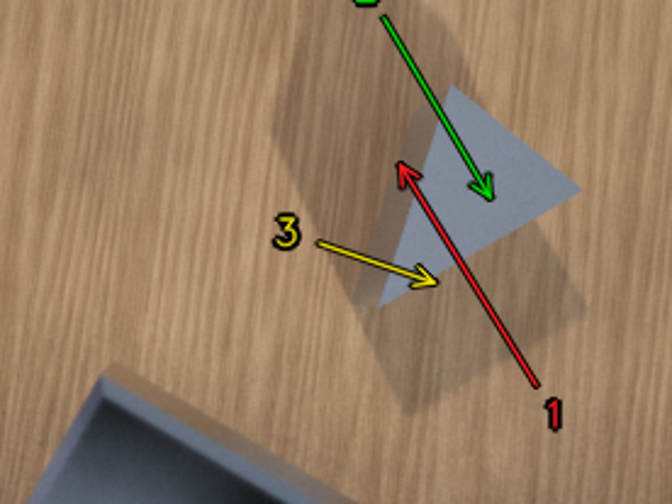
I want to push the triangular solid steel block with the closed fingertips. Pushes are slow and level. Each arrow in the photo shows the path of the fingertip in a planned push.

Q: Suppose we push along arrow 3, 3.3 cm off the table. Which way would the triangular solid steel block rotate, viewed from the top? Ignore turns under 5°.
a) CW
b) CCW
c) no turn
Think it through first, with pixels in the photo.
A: The push goes from (319, 243) to (433, 282).
In the photo, it goes mostly right.
The center of mass is at (448, 200). Projected to the push's height, it's at (464, 195).
The push's line passes below the center of mass.
Pushing right, below the center of mass, turns it counterclockwise.
Answer: b
